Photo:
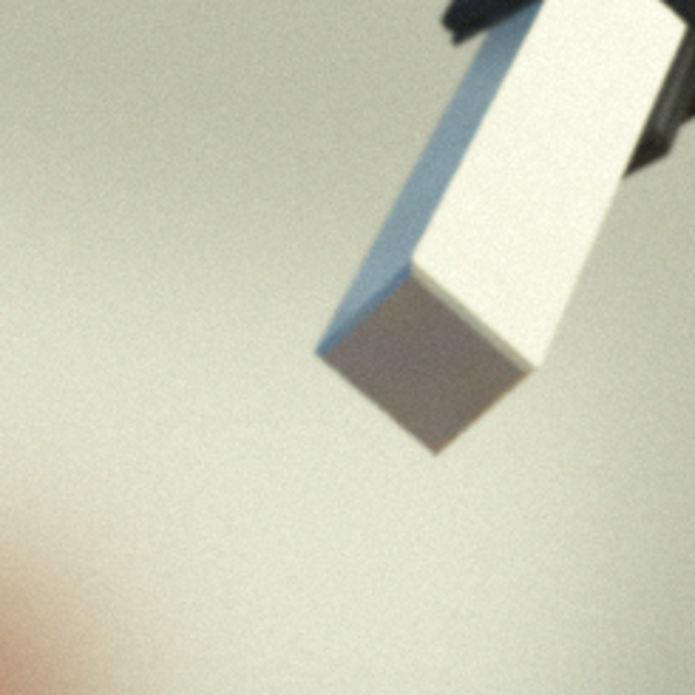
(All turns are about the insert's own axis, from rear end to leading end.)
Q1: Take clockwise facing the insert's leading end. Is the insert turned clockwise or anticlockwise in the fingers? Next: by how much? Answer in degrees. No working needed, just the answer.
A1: Anticlockwise, 14°
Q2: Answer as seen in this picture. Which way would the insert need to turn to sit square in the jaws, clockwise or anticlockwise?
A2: Clockwise
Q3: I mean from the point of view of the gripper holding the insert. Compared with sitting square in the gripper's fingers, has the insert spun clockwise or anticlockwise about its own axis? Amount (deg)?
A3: Clockwise, 14°
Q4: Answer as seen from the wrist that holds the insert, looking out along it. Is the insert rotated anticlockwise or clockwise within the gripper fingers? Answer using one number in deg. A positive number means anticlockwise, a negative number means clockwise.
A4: -14
